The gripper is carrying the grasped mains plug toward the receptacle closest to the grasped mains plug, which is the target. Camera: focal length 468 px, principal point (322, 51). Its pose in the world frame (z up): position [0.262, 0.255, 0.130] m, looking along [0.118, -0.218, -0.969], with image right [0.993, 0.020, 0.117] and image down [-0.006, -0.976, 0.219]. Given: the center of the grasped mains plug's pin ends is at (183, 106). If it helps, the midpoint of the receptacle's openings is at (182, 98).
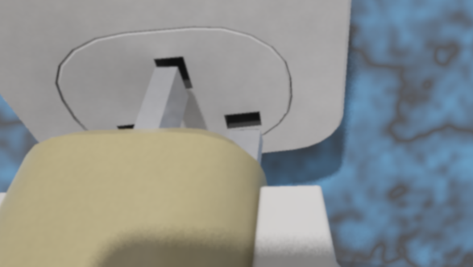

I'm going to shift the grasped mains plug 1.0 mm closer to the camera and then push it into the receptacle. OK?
No. That move goes the wrong way. Swing the grasped mains plug's tail end 8 degrees right, pivoting on its tip. Twist it 3 degrees clockwise, as seen from its tail end. Shift the grasped mains plug 1.0 mm farther from the camera. Then slide it straight in.
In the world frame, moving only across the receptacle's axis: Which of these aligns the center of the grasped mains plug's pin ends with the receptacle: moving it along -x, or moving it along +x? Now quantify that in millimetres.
0.4 mm -x
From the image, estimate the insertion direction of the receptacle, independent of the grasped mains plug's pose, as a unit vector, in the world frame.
[-0.05, 0.56, -0.83]
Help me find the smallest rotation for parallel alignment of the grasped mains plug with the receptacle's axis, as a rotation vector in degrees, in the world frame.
[2, 7, 4]
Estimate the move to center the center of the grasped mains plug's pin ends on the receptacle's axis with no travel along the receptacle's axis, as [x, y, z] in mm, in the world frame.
[-0.4, -0.8, -0.5]
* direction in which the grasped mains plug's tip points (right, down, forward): [0.00, -0.70, 0.72]
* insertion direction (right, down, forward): [-0.13, -0.72, 0.68]
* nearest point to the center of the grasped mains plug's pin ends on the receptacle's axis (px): (181, 109)
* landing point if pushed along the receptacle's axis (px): (184, 95)
